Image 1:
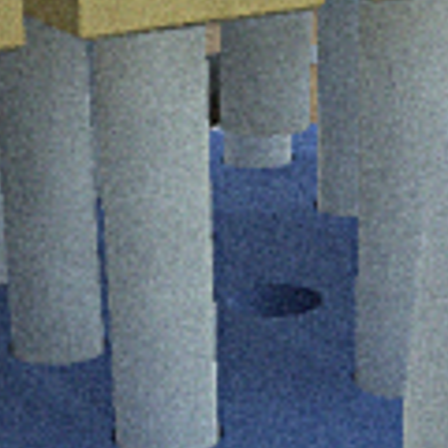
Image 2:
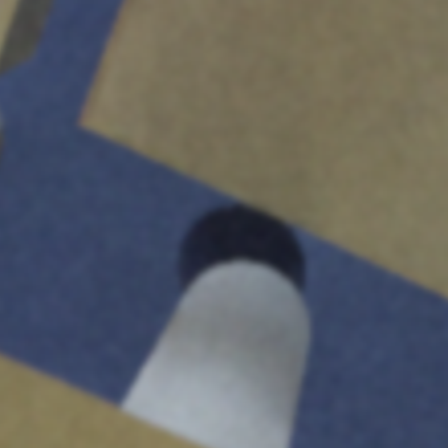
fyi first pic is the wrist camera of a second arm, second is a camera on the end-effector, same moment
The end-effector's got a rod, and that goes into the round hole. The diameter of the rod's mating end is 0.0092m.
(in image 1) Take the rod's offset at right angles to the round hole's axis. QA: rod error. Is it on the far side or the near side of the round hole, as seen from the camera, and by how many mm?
Near side, 2 mm
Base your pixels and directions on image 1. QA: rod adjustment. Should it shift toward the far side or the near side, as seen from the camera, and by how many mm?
Far side, 2 mm
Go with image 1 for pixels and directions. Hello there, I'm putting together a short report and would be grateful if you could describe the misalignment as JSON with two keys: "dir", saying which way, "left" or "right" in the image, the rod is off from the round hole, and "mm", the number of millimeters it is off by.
{"dir": "left", "mm": 1}
